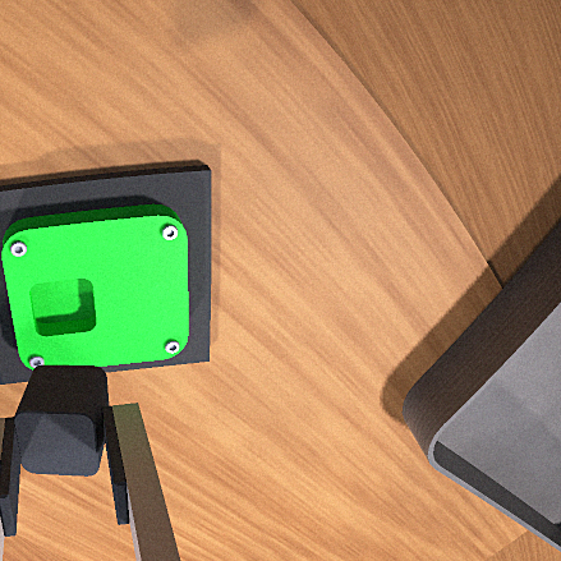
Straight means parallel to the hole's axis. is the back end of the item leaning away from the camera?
no
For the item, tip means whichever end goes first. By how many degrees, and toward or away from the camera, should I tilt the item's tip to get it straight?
4 degrees, toward the camera.
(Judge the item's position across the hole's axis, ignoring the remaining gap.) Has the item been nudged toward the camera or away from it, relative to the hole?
Toward it
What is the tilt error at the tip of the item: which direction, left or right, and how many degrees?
Right, 13°
